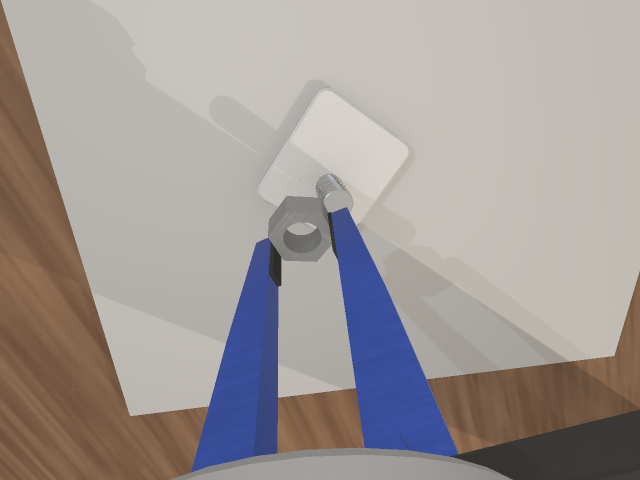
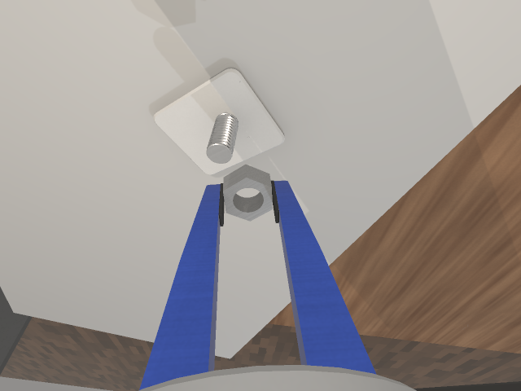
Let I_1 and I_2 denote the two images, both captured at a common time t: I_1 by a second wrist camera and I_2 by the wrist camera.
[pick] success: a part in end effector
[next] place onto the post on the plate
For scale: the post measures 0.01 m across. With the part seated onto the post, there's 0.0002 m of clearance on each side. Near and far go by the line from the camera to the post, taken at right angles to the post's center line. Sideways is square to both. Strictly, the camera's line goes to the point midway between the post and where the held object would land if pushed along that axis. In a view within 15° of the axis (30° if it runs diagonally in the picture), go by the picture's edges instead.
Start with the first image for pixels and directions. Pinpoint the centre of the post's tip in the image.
(338, 204)
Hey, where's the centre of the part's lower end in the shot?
(301, 220)
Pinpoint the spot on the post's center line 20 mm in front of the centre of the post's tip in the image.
(351, 228)
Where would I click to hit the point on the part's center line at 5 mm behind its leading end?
(302, 230)
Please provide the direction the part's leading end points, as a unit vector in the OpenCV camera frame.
[-0.05, -0.60, 0.80]
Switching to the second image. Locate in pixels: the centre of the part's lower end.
(247, 186)
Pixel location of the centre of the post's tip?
(218, 154)
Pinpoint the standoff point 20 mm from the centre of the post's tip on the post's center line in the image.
(208, 193)
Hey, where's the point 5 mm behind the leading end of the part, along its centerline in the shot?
(248, 194)
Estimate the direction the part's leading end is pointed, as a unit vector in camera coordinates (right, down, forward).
[-0.05, -0.60, 0.80]
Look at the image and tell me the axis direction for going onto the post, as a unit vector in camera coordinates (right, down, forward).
[0.10, -0.73, 0.67]
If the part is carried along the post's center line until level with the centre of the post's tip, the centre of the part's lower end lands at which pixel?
(250, 165)
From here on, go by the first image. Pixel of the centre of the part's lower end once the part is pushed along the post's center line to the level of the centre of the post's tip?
(298, 208)
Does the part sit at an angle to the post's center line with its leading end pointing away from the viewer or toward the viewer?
toward
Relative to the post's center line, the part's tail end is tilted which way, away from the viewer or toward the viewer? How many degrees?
11° away
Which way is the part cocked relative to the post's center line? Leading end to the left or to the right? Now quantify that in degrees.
8° right
